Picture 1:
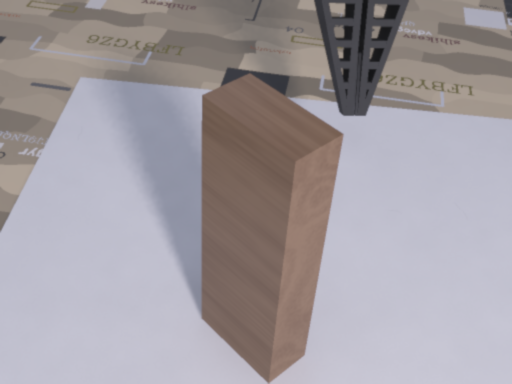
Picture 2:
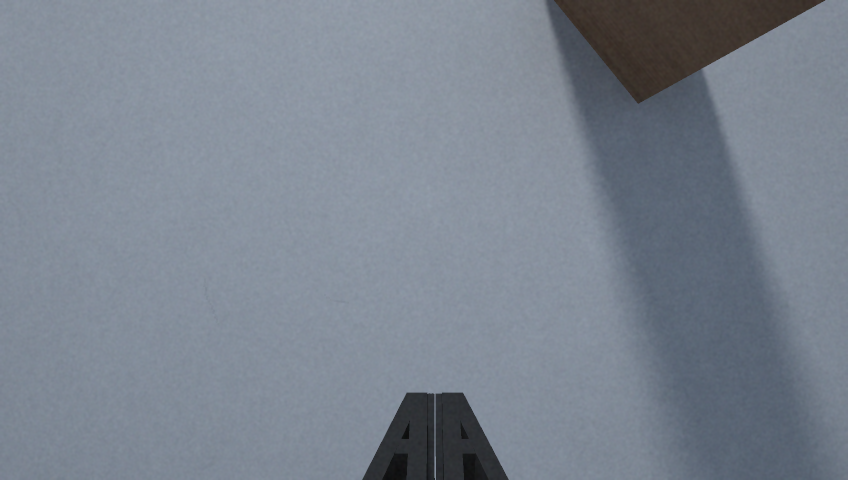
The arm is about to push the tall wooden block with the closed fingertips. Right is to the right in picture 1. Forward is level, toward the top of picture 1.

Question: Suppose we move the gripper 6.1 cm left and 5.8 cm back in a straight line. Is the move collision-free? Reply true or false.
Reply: true
